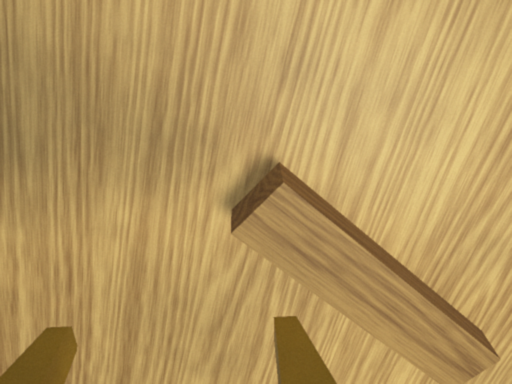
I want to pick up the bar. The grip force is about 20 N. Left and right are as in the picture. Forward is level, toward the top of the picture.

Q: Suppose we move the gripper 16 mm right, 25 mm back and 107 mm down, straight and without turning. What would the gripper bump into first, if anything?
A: The bar

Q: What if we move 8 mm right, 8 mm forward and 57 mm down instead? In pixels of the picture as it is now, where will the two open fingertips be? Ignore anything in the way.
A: [129, 226] and [282, 220]

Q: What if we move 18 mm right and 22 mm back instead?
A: [134, 377] and [320, 368]

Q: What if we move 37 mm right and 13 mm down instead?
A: [183, 307] and [366, 298]

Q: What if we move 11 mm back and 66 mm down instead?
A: [122, 250] and [263, 244]
